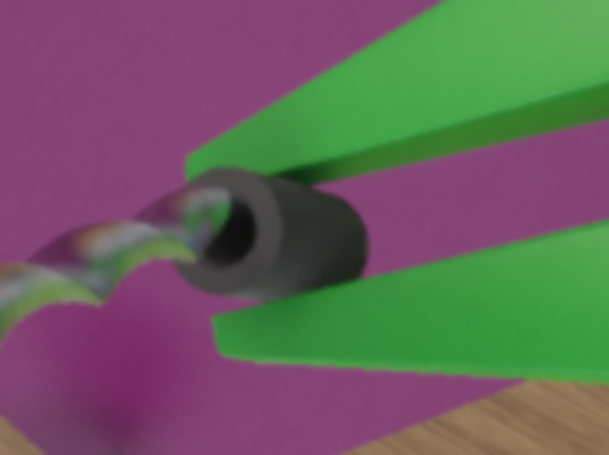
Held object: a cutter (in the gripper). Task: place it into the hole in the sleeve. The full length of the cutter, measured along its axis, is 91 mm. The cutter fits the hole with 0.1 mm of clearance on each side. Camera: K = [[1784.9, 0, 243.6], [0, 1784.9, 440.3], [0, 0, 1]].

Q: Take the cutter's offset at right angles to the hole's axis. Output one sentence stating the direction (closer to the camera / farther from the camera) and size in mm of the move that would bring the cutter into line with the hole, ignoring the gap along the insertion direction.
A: Move it 4.8 mm farther from the camera.

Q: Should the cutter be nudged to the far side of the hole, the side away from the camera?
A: Yes

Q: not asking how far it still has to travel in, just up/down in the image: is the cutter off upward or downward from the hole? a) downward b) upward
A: b

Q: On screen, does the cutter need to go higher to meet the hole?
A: No

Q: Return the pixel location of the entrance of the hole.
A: [223, 230]

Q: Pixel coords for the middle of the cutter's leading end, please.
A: [209, 217]

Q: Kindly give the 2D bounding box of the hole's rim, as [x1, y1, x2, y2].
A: [192, 196, 254, 265]

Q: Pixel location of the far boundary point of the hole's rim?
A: [193, 224]

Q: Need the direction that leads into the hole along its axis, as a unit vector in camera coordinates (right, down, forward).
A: [0.45, -0.01, 0.89]

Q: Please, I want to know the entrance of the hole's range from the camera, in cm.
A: 20.2 cm

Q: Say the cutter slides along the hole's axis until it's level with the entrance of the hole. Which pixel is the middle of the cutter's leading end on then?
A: [262, 229]
